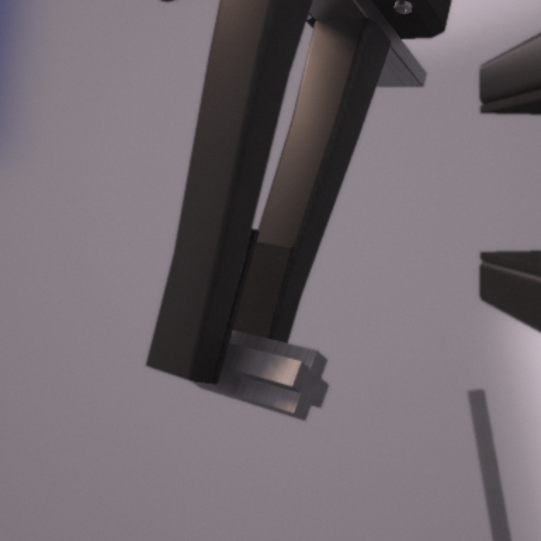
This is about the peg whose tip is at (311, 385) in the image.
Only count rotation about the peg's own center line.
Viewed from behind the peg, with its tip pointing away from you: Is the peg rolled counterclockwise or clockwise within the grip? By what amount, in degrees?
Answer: counterclockwise, 15.0 degrees
